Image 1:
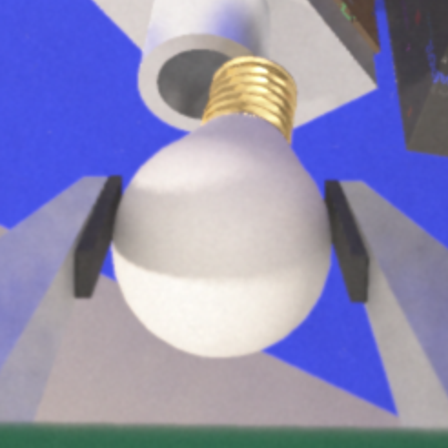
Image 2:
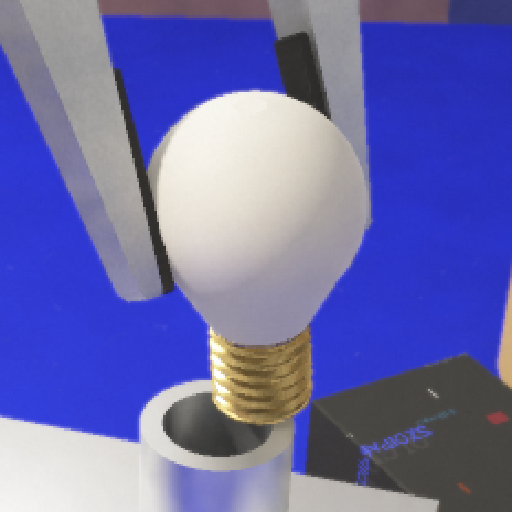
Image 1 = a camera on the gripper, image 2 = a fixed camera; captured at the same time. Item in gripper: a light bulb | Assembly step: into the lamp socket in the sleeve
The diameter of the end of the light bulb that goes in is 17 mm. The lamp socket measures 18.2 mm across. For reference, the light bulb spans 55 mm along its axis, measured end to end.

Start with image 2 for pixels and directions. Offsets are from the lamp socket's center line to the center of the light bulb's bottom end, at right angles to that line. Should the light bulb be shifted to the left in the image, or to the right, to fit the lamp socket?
It should be shifted to the left.
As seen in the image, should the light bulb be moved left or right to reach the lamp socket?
Left
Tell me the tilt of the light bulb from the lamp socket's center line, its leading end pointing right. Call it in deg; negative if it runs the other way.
+5
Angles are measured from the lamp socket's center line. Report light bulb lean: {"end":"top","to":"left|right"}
{"end":"top","to":"left"}
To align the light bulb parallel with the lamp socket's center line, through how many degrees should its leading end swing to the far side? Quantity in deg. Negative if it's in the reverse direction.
-4
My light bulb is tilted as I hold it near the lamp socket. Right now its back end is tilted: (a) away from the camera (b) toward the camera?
b
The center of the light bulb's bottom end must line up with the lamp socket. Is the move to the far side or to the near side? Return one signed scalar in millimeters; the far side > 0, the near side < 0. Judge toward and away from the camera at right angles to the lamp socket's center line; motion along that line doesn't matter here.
-7
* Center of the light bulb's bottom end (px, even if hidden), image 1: [255, 88]
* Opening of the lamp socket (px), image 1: [203, 85]
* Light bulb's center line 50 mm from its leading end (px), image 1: [208, 305]
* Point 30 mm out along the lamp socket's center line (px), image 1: [189, 202]
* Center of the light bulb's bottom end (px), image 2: [262, 395]
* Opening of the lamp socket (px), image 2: [217, 423]
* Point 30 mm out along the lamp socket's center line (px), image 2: [224, 266]
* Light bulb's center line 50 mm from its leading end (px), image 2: [251, 134]
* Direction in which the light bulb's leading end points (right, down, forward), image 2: [0.04, 0.81, 0.58]
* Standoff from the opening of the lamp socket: 1 mm
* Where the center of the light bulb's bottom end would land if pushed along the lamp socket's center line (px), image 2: [262, 400]
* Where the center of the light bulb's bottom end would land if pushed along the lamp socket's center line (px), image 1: [255, 84]
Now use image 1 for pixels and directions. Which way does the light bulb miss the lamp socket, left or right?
right
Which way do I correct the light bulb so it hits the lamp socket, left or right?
left
